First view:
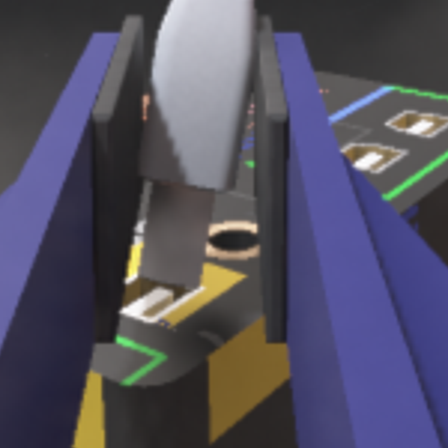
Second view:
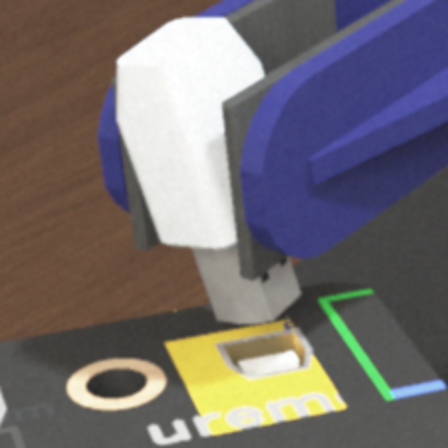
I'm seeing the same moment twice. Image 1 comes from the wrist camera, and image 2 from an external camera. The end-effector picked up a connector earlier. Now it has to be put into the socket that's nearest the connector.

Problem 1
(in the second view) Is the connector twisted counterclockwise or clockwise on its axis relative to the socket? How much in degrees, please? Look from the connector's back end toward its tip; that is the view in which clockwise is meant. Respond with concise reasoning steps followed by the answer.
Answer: Across its tip, its midline runs from [242, 325] to [283, 287]
Matched to the socket, that would run from [230, 319] to [295, 293]
So it's rolled about 37° counterclockwise
Answer: counterclockwise, 37°
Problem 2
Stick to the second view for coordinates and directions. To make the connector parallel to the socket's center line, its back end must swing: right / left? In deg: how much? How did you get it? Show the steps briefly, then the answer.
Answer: Tip at [263, 306]
30 mm back along its center line: [182, 72]
If it were straight, that would be at [249, 61]
The difference has a component of 67.3 px left
At about 9.31 px/mm, that's 67.3 / 9.31 = 7.2 mm
Its back end leans asin(7.2 / 30) = 14° that way, so its tip points right
Answer: right, 14°
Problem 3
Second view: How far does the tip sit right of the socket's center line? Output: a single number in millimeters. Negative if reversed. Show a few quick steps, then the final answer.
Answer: Tip at [263, 306], socket at [268, 354]
Gap along the axis ≈ 4.1 mm
Pushed straight in, it lands at [264, 337]
Its miss has a component of 2.3 px left
Scale that way ≈ 8.8 px/mm
Offset = 2.3 / 8.8 = 0.3 mm
Answer: -0.3
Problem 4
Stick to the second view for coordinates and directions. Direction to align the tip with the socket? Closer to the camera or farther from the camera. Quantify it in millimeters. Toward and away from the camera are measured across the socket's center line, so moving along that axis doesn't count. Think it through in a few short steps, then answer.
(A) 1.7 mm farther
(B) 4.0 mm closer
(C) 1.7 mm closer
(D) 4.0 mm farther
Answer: The second view: tip at [263, 306], socket at [268, 354]
The first view: tip at [168, 273], socket at [148, 294]
Let g be the gap along the axis, d the offset away from the second view's camera, and s the offset to the right in the second view
s ≈ -0.3 mm
In the second view it looks 5.6 mm out along the axis: 0.87 g + 0.5 d = 5.6
In the first view it looks 2.2 mm out along the axis: 0.89 g - 0.39 d - 0.26 s = 2.2
Solving: g = 4.1 mm, d = 4.0 mm
Answer: B
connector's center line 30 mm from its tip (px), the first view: [211, 19]
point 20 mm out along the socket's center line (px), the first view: [141, 135]
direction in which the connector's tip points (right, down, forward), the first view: [-0.16, 0.99, 0.04]
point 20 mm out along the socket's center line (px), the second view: [259, 195]
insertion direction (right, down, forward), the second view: [0.04, 0.91, 0.42]
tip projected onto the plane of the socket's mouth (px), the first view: [170, 306]
